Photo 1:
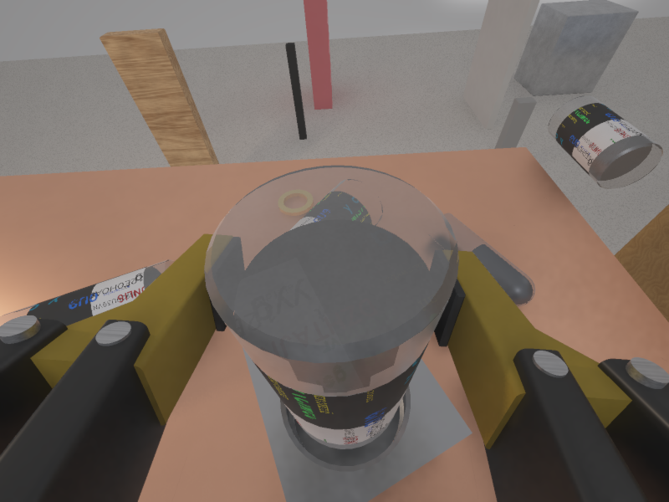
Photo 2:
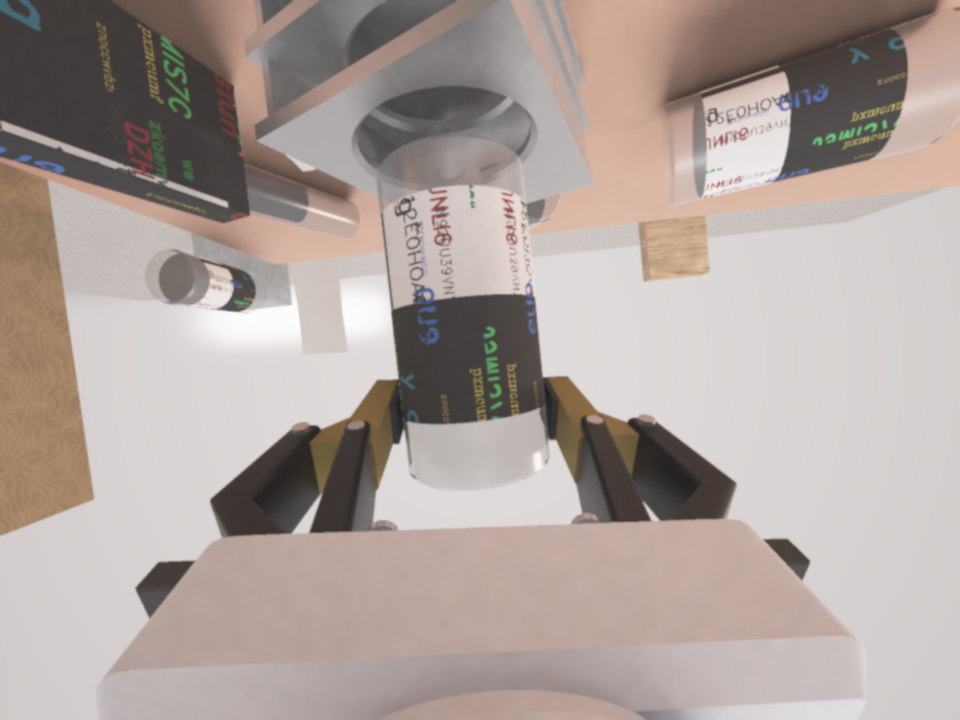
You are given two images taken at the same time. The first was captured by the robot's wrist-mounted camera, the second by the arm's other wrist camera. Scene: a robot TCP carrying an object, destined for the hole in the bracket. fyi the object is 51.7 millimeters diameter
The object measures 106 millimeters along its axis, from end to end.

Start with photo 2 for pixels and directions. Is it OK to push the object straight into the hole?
Yes. It's lined up and straight, so guide it straight in.
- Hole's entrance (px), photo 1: (344, 391)
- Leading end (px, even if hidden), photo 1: (343, 385)
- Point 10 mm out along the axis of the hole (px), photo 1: (344, 385)
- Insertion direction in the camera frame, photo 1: [0.05, 0.64, 0.76]
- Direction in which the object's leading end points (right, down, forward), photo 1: [0.05, 0.64, 0.76]
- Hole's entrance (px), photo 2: (446, 152)
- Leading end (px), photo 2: (449, 173)
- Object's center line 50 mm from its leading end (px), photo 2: (464, 312)
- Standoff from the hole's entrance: 7.3 mm
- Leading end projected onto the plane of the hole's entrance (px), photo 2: (447, 152)
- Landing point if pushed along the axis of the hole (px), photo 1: (344, 389)
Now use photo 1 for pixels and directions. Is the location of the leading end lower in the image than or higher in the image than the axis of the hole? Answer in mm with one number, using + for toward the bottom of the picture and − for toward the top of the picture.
-0.6
